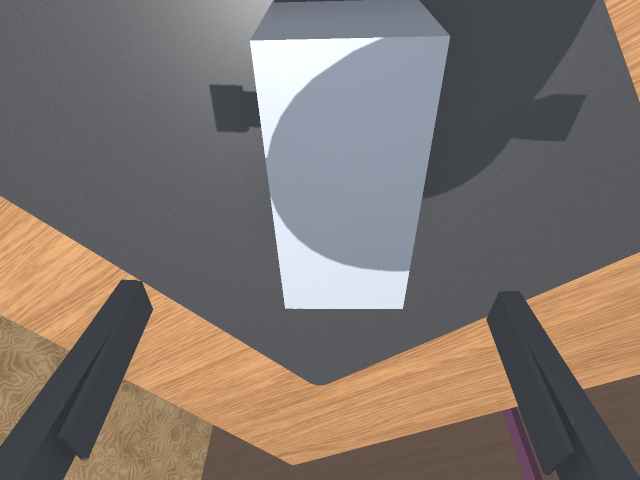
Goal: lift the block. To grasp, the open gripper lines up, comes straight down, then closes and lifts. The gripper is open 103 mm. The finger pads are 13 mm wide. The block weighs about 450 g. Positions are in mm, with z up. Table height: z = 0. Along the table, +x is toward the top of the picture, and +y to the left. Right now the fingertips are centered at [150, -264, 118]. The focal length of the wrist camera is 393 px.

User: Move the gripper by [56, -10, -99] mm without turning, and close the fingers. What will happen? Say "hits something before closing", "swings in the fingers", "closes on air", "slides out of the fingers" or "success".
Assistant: success

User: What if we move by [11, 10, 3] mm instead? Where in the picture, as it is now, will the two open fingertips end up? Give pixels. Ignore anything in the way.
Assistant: [97, 274] and [470, 285]

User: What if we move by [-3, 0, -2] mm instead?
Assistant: [153, 296] and [487, 306]
